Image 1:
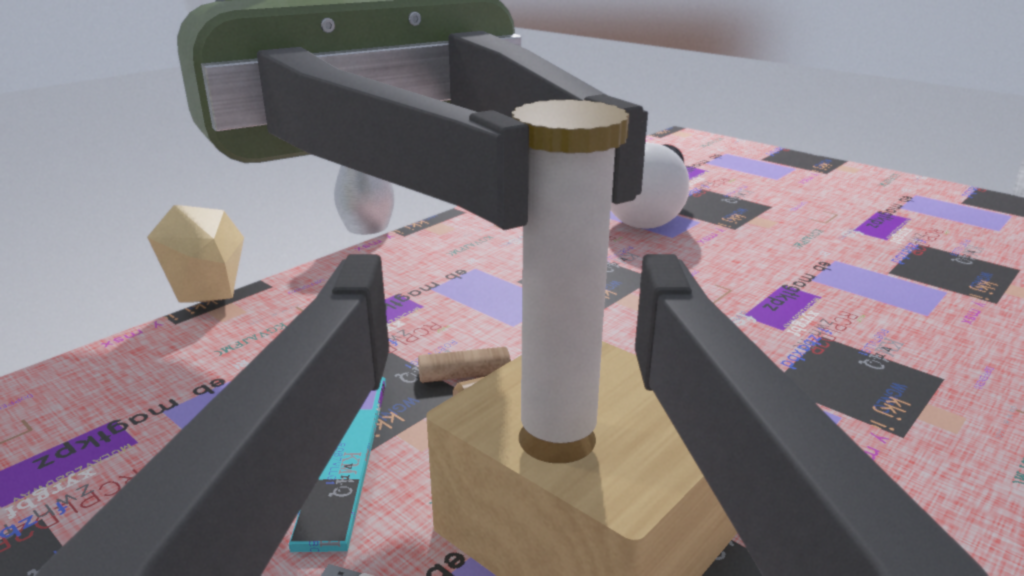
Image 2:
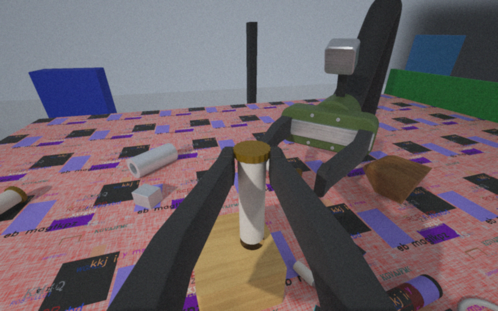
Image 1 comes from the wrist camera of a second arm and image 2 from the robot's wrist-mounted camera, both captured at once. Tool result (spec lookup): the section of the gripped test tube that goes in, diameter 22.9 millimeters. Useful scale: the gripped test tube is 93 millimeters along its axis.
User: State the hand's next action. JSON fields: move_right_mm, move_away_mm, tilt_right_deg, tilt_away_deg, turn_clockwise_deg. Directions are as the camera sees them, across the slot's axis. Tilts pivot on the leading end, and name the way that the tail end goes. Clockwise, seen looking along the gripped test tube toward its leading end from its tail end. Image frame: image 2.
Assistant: {"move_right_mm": 0.3, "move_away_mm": -0.1, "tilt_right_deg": 0, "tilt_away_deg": 0, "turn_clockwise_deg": 0}
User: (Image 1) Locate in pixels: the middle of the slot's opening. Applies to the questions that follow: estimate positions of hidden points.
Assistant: (557,437)
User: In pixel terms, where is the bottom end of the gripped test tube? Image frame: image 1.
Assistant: (558,421)
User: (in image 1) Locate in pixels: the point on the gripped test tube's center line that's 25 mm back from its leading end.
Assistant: (561,350)
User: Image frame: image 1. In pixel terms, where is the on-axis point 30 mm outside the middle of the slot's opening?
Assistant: (559,354)
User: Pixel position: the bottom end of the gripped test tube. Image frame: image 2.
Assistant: (251,235)
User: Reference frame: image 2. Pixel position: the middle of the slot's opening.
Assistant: (252,239)
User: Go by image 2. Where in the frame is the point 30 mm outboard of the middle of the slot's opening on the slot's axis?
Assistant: (252,216)
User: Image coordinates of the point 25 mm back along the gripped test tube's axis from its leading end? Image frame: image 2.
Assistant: (251,215)
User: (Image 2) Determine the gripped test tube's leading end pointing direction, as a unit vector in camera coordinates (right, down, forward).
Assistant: [0.00, 0.88, 0.47]
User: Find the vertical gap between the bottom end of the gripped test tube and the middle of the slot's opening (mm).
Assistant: 6.3
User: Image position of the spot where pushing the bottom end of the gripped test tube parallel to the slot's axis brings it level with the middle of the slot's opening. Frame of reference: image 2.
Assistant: (251,239)
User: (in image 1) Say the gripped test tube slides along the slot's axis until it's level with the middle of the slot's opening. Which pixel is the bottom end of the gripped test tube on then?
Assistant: (558,437)
